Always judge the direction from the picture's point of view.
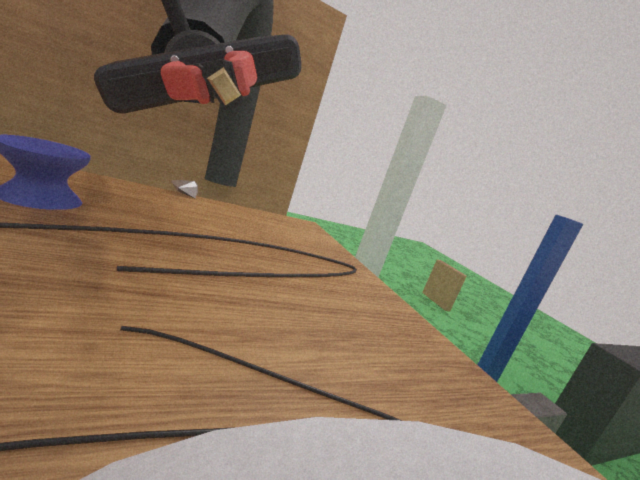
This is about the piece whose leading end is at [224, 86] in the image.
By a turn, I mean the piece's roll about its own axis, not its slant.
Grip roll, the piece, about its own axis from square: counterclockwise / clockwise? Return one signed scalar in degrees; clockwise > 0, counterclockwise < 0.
-19.5
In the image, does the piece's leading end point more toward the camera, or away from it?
toward
